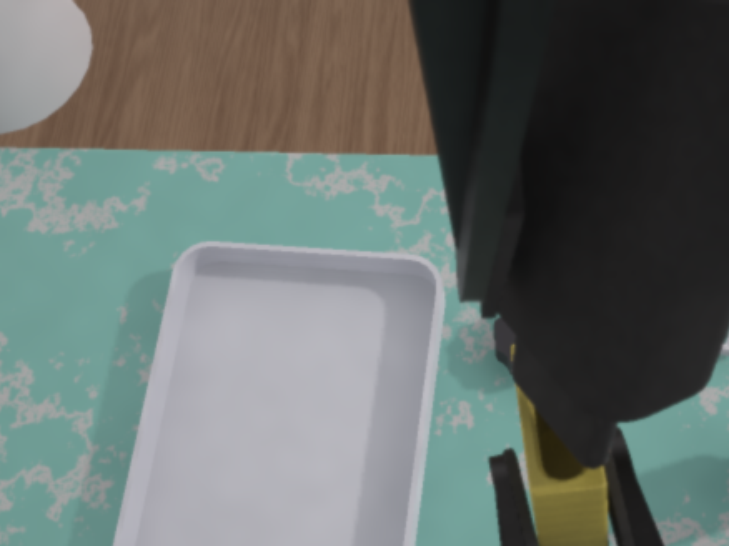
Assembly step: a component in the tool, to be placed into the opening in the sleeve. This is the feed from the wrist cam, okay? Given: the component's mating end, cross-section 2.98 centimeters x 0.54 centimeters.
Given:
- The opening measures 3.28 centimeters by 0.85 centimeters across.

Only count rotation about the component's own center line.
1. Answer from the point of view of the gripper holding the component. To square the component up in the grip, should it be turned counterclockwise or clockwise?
Clockwise

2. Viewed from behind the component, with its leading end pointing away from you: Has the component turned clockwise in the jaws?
No
